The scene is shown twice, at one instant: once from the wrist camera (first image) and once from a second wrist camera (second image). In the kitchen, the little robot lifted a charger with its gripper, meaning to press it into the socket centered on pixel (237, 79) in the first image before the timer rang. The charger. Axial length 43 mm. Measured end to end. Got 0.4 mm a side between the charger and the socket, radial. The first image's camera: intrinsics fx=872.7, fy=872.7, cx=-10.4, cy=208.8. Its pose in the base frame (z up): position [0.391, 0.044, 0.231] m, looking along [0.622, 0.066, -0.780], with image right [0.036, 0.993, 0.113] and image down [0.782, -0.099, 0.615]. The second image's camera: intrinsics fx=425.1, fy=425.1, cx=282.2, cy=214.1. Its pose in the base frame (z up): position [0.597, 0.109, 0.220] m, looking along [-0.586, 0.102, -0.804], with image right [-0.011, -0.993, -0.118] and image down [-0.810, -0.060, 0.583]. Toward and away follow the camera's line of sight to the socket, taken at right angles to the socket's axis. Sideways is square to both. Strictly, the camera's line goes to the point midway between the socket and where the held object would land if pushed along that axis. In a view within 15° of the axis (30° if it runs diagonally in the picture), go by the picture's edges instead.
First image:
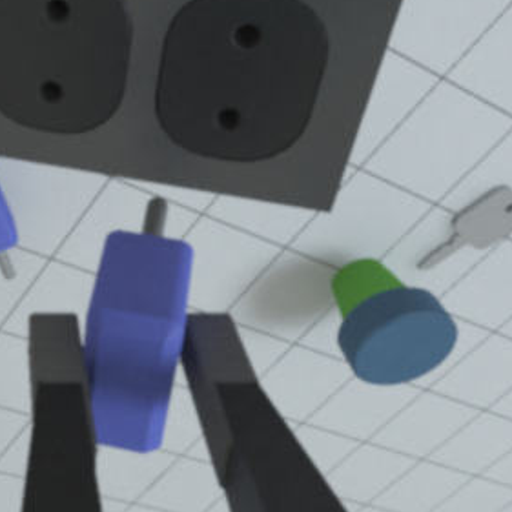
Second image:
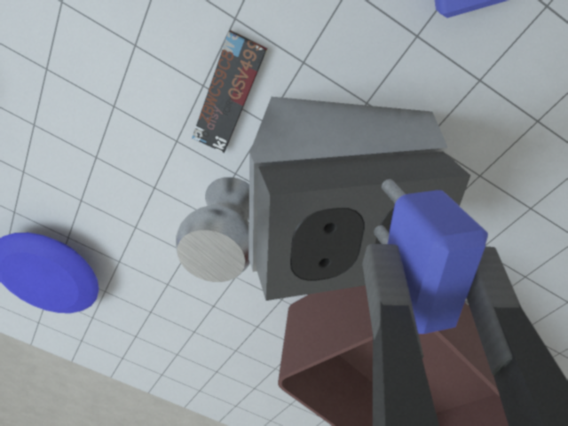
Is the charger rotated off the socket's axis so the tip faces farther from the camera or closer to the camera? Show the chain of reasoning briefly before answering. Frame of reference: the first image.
If it were straight, the charger would be seen about 39° from end-on
It's seen about 41° from end-on
Its tail end leans 41 - 39 = 2° farther from the camera, so its tip points closer to the camera
Answer: Closer
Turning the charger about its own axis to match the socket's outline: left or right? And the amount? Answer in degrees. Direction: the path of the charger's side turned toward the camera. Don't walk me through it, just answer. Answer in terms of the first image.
1° right
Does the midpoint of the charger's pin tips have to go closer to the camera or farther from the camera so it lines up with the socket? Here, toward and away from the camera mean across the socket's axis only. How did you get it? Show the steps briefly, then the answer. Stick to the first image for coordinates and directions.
The first image: tip at (152, 238), socket at (237, 79)
The second image: tip at (382, 207), socket at (327, 246)
Let g be the gap along the axis, d the offset away from the first image's camera, and s the offset to the right in the first image
s ≈ -12.5 mm
In the first image it looks 33.6 mm out along the axis: 0.47 g + 0.88 d + 0.06 s = 33.6
In the second image it looks -3.2 mm out along the axis: 0.72 g - 0.64 d - 0.28 s = -3.2
Solving: g = 17.2 mm, d = 29.8 mm
Answer: Closer
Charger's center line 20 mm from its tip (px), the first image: (140, 305)
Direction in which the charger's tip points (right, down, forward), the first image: [0.26, -0.62, 0.74]
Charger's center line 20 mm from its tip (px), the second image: (411, 242)
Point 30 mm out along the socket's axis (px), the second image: (354, 299)
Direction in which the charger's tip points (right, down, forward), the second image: [-0.25, -0.55, 0.79]
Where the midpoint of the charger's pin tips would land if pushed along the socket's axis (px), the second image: (363, 181)
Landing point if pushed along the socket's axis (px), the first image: (161, 191)
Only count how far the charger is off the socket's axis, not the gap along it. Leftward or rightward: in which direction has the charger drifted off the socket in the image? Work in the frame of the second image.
Rightward
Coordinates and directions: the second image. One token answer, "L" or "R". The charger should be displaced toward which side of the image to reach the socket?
L
